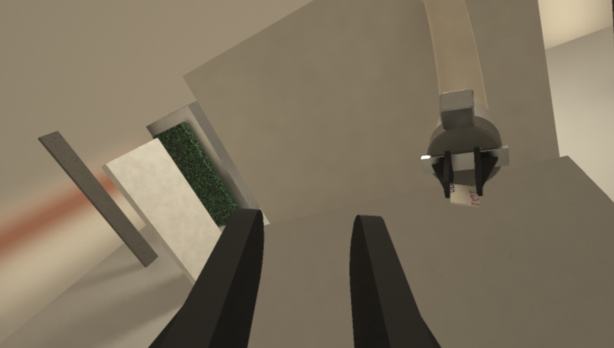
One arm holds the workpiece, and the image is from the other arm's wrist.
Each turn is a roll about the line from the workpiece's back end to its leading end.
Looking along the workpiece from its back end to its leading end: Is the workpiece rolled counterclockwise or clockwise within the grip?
Counterclockwise
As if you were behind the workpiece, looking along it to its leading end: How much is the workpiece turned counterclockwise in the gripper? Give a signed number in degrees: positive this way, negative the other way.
16.7
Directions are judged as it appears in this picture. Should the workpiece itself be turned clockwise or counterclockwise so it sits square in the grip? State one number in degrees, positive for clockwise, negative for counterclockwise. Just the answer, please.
-16.7
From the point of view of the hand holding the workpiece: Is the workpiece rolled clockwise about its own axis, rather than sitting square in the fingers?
No
